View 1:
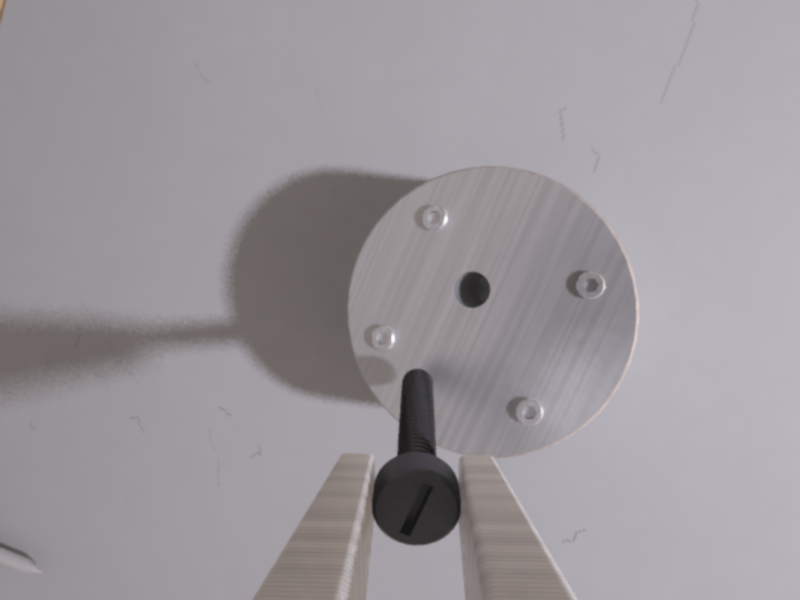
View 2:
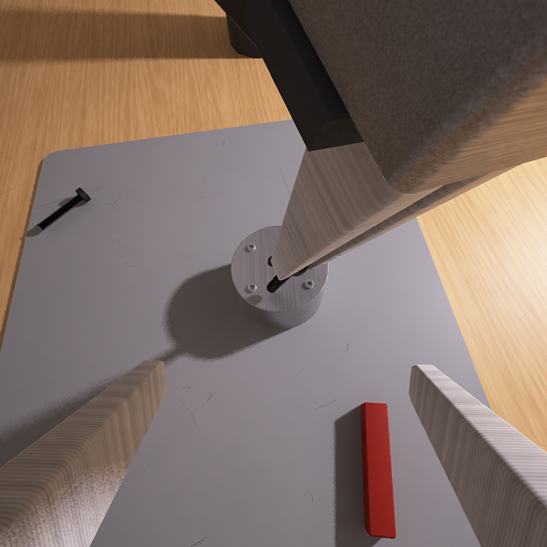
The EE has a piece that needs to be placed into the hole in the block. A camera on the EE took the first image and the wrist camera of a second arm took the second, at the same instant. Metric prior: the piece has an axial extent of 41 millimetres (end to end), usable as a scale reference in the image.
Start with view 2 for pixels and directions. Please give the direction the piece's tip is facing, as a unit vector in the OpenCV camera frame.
[-0.30, 0.33, 0.90]

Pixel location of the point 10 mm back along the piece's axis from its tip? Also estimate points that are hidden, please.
(277,282)

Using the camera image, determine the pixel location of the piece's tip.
(271,287)

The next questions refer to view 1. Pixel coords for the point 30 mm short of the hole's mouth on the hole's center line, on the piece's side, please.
(435,291)

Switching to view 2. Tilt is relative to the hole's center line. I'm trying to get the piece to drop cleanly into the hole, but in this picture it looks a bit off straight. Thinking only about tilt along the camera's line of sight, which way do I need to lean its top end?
Away from the camera

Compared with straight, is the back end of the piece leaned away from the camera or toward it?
Toward the camera

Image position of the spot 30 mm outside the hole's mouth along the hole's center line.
(269,233)

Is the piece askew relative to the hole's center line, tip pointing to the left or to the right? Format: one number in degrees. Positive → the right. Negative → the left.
-19

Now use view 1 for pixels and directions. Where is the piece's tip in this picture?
(417,382)

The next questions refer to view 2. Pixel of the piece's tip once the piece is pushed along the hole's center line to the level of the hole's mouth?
(272,292)

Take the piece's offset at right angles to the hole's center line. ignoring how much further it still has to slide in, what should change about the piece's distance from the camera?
make it farther

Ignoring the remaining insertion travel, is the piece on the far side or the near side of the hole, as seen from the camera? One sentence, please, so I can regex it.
It is on the near side.

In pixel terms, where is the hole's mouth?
(272,261)

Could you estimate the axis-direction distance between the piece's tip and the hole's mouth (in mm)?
6.5 mm

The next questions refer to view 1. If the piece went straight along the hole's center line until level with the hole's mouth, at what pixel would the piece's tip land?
(426,377)

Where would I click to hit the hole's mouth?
(472,289)
